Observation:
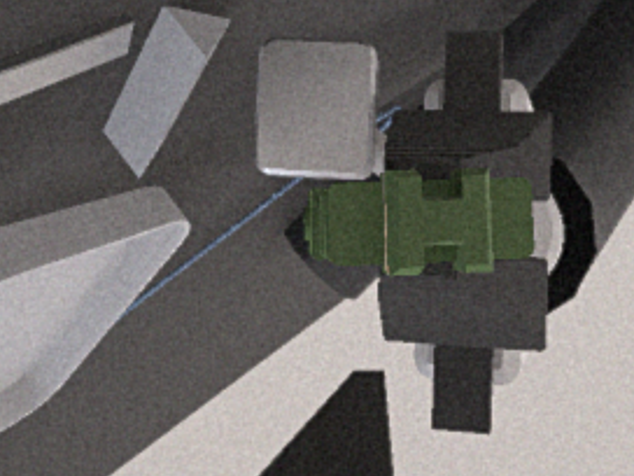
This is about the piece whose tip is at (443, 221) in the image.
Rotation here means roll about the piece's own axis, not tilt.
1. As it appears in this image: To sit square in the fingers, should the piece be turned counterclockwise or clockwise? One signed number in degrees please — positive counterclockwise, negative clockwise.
-5
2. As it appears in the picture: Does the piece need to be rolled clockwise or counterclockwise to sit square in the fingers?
clockwise
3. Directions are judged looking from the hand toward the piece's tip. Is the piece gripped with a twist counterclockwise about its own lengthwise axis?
no
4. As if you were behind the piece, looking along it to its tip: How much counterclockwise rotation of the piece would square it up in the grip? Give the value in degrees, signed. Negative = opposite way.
5
